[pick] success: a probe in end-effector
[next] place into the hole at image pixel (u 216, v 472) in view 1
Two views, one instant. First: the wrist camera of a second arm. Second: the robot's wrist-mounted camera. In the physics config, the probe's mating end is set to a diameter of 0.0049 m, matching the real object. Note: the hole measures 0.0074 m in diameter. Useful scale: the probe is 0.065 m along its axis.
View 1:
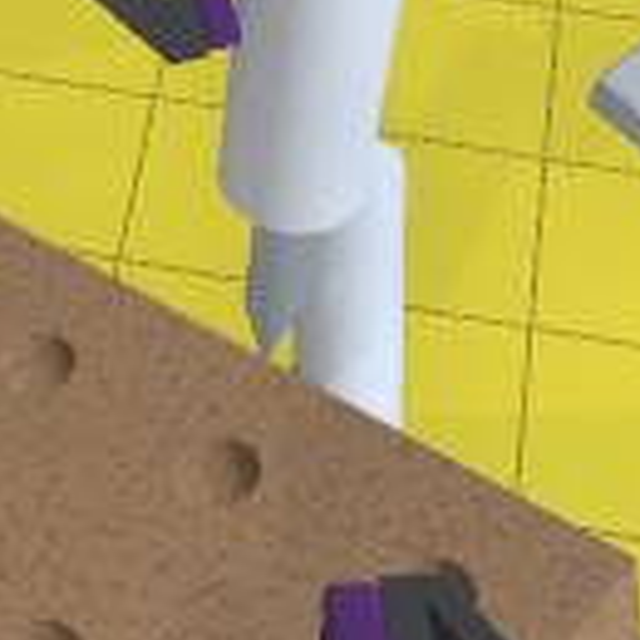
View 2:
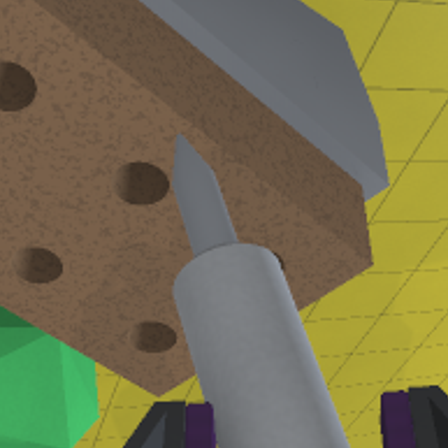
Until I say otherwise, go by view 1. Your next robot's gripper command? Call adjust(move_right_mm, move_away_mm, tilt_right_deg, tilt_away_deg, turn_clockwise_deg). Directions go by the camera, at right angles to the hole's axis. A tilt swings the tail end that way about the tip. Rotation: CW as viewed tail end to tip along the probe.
adjust(-6.5, -8.8, -14, 6, 0)
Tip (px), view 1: (265, 356)
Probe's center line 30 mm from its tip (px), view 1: (302, 106)
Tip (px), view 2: (179, 136)
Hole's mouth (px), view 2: (140, 184)
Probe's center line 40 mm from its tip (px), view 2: (275, 425)
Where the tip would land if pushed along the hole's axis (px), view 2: (180, 124)
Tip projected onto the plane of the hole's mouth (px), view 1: (269, 373)

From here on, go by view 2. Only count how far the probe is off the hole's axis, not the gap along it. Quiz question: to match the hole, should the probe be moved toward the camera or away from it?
Away from it

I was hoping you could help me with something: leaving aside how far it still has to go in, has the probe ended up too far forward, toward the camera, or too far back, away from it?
forward
